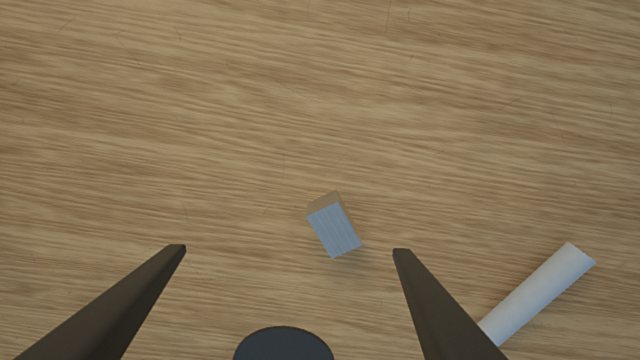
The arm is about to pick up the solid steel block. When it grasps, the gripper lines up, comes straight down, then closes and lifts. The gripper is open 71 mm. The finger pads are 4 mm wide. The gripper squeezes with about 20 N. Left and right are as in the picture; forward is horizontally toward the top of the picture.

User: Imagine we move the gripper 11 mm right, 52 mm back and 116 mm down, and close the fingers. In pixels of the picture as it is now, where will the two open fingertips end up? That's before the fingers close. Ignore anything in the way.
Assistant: (272, 222) and (368, 224)

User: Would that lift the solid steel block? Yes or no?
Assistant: Yes

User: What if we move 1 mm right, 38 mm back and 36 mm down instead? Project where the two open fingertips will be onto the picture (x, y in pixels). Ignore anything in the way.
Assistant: (229, 274) and (373, 277)

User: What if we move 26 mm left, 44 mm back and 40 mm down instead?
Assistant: (178, 279) and (317, 281)

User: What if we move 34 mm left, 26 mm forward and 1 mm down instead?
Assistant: (69, 176) and (292, 180)

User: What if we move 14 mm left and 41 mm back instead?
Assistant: (166, 339) and (349, 342)
